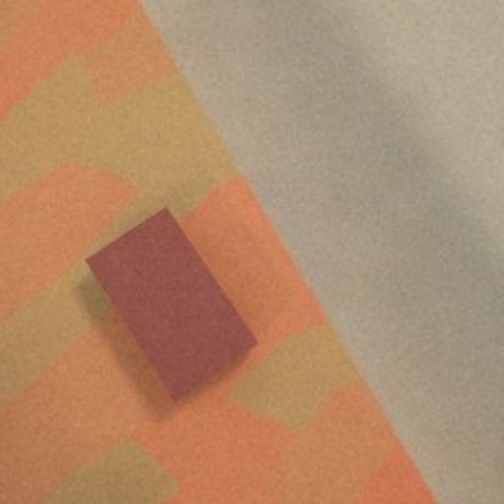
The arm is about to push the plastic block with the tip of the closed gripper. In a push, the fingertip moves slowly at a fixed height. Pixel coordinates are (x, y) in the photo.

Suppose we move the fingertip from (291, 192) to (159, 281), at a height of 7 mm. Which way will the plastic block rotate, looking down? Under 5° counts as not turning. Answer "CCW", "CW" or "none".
CCW
